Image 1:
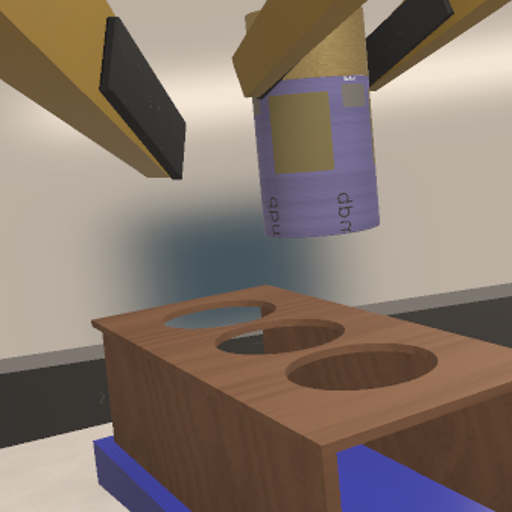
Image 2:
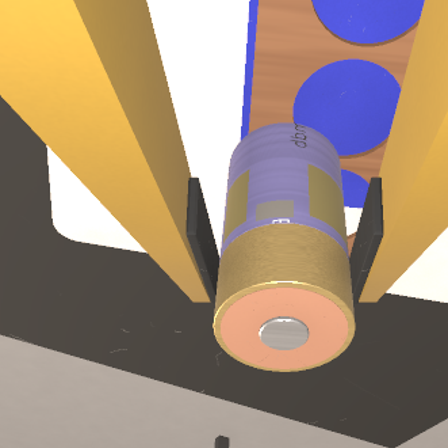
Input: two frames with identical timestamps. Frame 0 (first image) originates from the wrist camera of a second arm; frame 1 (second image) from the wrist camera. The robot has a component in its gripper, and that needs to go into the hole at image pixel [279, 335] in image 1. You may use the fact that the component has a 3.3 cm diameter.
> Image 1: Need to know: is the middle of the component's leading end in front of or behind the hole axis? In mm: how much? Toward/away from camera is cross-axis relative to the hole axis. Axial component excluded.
behind, 14.5 mm

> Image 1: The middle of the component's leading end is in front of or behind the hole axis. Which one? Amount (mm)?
behind, 14.5 mm

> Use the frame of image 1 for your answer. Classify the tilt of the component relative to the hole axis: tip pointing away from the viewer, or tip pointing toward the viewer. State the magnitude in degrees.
0.0°

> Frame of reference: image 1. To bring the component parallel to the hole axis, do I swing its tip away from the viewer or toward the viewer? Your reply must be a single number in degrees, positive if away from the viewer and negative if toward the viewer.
0.0

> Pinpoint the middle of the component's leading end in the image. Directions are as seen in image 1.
(322, 229)

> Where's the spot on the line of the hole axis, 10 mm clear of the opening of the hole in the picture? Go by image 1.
(276, 298)

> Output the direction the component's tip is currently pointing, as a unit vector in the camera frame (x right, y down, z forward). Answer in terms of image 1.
[0.08, 0.99, 0.09]

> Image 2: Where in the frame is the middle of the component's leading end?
(284, 171)

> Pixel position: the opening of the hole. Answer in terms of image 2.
(348, 112)

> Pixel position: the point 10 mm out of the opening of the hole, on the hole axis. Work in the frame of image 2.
(350, 130)

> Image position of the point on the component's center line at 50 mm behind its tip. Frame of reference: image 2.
(284, 296)

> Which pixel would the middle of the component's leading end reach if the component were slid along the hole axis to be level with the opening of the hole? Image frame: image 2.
(284, 122)

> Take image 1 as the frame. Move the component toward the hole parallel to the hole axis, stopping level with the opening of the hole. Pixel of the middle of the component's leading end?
(330, 317)

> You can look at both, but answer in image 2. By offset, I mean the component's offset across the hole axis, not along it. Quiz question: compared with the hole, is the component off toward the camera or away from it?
Away from it

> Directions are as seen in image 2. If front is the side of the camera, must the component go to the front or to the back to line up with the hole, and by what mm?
To the front, 1.7 mm.
